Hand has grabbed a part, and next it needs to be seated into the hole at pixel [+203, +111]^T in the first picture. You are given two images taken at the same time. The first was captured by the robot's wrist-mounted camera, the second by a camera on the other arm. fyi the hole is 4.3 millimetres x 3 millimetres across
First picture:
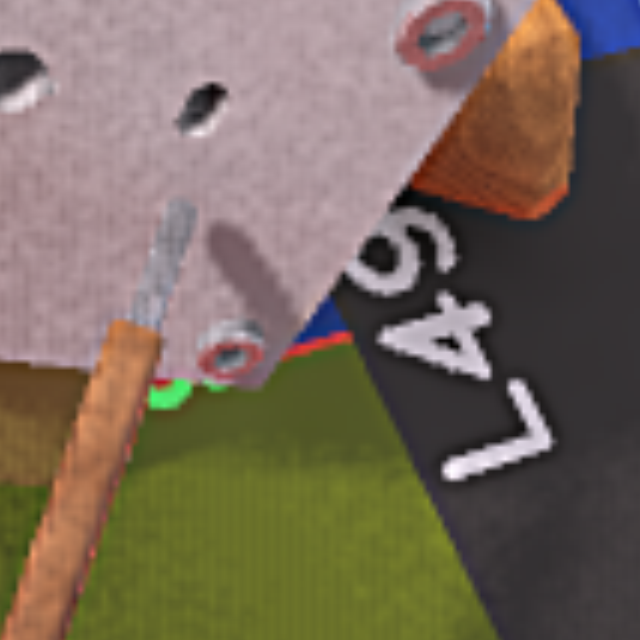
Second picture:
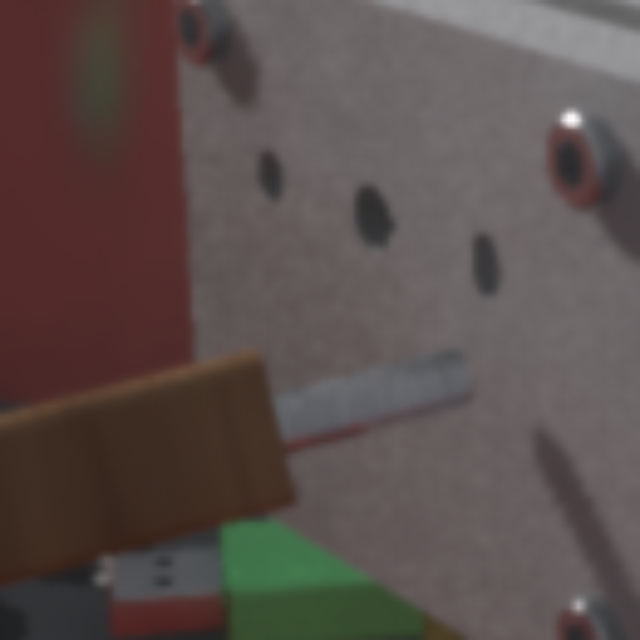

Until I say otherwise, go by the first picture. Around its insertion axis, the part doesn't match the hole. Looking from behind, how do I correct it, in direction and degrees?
Clockwise by 11°
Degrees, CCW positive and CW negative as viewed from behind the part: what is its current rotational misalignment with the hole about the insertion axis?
11°
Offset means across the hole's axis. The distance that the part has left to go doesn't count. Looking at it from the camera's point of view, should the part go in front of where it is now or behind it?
front
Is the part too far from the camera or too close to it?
Too far from the camera, by 6.2 mm.
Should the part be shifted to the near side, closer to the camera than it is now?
Yes
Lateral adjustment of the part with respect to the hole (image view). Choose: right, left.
Right
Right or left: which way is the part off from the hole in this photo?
It's off to the left.
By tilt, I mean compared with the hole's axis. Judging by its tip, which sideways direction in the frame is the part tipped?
Right
